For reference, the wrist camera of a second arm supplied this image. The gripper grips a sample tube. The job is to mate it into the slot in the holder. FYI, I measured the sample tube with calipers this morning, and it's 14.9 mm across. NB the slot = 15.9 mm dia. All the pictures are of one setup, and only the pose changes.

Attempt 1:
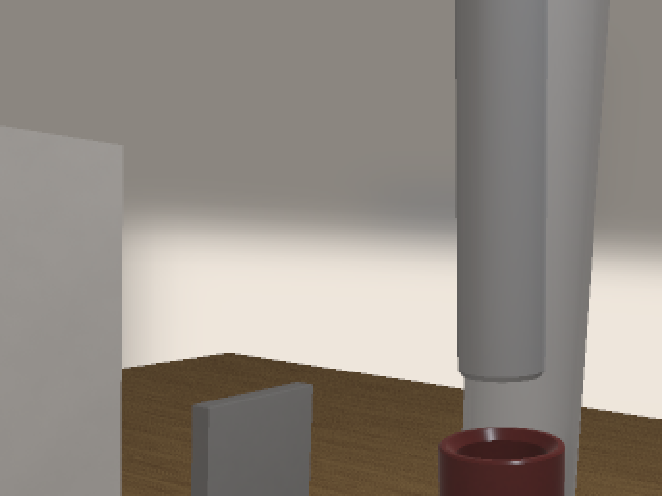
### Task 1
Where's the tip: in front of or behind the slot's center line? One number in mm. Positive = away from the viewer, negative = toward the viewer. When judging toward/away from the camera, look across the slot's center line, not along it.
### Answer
0
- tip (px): [501, 374]
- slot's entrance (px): [501, 443]

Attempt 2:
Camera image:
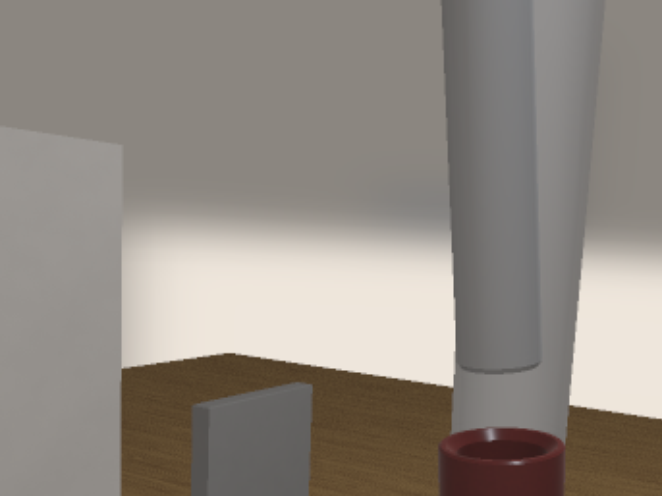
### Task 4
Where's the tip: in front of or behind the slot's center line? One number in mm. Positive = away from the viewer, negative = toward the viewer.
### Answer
3
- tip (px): [499, 365]
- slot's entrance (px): [501, 443]

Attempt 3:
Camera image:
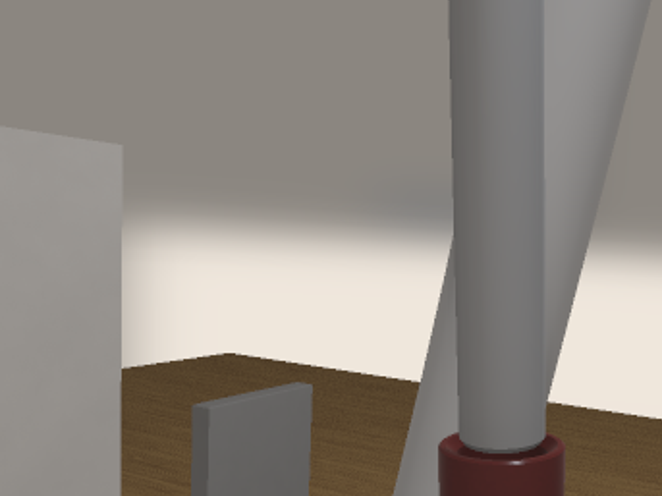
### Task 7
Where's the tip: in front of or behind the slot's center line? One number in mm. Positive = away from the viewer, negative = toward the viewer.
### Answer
0
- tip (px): [502, 440]
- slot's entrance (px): [501, 443]

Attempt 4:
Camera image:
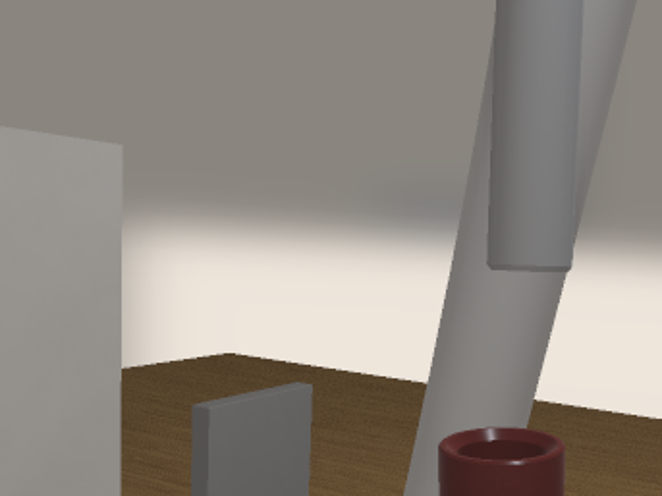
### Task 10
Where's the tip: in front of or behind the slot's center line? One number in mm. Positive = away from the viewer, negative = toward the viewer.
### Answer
5
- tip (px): [529, 271]
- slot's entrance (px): [501, 443]

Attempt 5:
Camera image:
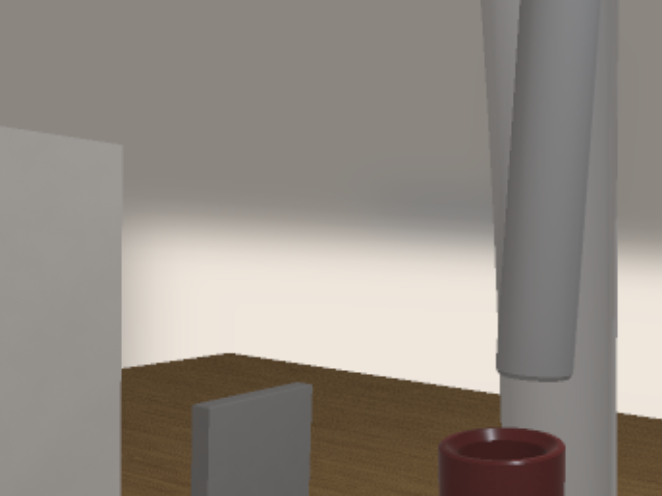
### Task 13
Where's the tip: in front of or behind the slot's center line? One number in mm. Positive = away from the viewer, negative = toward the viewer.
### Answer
16
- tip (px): [534, 375]
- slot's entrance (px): [501, 443]

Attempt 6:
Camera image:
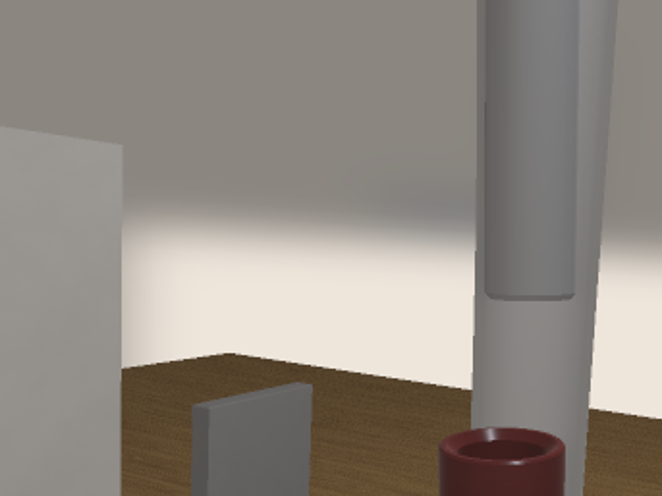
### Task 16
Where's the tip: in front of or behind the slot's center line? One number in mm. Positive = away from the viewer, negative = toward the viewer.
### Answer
-3
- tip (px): [530, 298]
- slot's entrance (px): [501, 443]

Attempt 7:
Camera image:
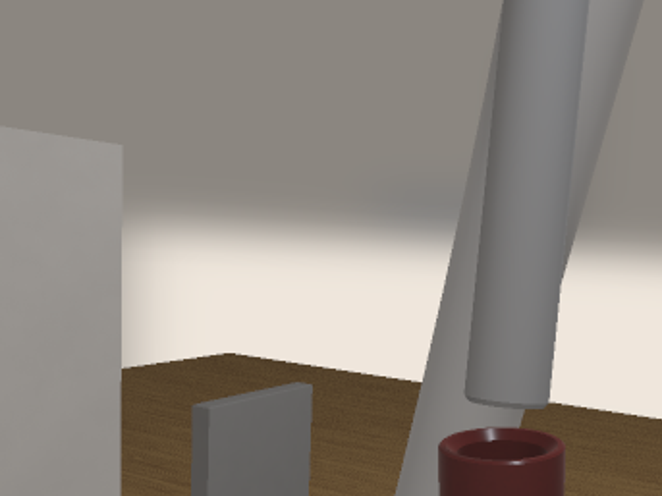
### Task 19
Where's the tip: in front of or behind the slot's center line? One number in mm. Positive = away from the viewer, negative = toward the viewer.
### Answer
2
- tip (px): [506, 403]
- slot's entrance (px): [501, 443]

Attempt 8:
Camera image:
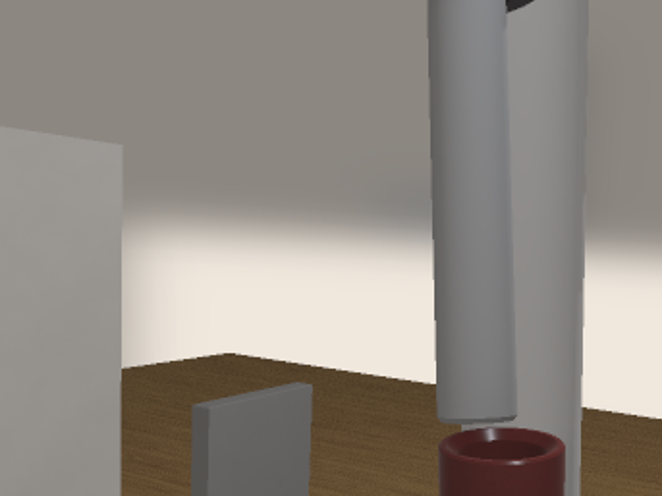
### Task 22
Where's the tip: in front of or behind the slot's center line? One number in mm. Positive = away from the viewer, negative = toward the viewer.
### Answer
10
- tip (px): [477, 420]
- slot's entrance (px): [501, 443]
